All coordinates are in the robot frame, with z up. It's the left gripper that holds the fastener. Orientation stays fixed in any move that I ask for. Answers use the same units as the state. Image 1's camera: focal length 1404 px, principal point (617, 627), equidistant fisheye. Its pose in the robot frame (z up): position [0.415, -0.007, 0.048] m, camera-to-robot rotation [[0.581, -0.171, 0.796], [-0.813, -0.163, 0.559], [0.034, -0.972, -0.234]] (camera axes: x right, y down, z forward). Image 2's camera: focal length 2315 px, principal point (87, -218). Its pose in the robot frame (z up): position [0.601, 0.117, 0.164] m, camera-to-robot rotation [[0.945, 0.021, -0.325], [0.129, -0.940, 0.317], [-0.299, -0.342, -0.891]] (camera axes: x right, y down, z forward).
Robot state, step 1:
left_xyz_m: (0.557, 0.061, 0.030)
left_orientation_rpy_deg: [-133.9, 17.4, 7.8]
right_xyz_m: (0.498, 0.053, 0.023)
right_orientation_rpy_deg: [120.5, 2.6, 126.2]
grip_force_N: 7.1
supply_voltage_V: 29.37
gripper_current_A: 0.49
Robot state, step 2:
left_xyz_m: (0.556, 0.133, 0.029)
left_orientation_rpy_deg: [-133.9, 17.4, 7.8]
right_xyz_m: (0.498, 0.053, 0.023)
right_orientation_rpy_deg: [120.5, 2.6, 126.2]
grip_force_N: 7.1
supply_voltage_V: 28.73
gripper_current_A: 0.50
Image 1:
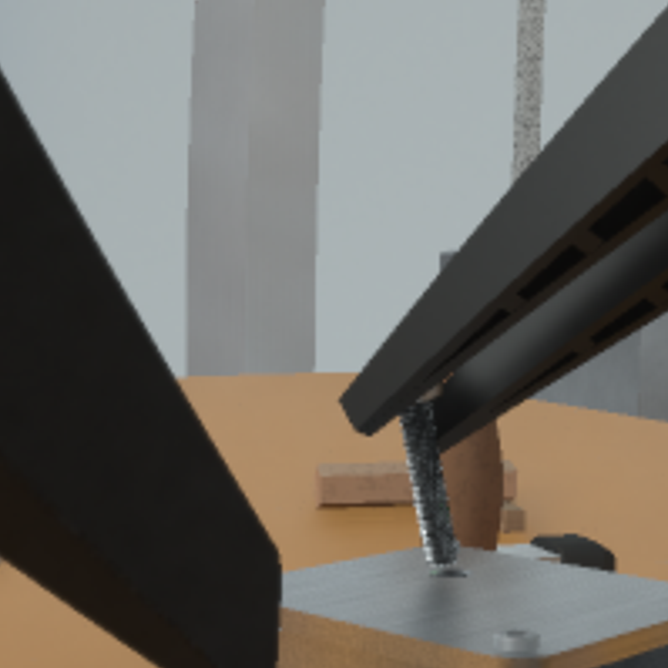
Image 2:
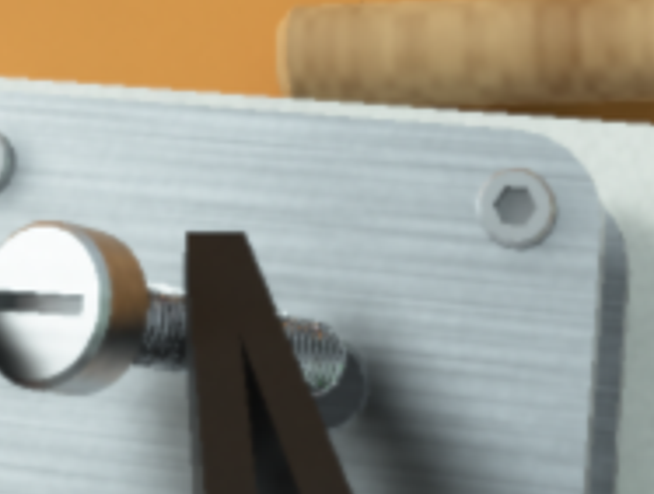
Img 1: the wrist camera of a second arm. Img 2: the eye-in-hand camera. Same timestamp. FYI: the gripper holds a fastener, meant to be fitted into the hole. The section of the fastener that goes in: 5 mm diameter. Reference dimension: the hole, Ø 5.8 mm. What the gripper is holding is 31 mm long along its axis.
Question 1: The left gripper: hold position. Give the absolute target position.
(0.556, 0.133, 0.029)

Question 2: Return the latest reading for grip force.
7.1 N
